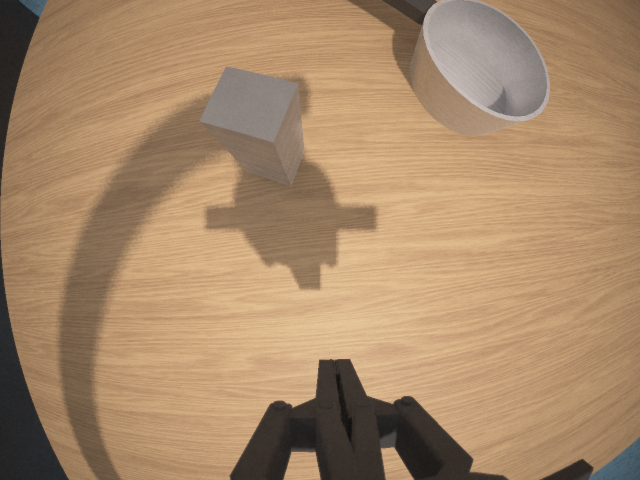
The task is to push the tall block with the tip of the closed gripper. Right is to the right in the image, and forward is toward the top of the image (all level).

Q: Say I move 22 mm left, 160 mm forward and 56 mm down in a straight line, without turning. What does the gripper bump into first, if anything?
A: The tall block
